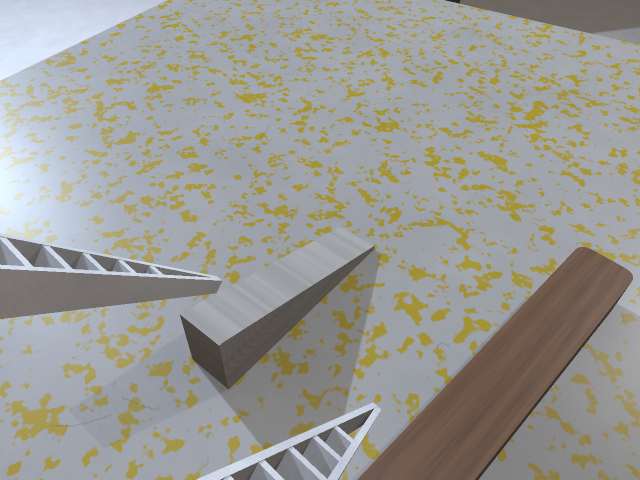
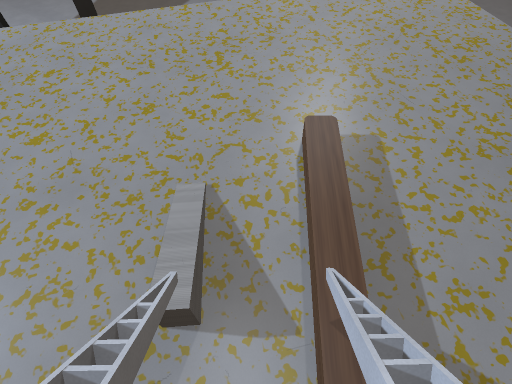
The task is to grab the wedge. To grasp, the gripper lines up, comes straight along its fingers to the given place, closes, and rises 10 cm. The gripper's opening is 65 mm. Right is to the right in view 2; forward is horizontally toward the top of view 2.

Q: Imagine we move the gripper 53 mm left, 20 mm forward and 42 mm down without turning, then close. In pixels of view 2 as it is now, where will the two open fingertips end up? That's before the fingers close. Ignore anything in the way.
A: (110, 271) and (219, 268)

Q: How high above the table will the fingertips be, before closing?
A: 23 mm

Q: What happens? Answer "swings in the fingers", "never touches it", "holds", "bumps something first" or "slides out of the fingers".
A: holds
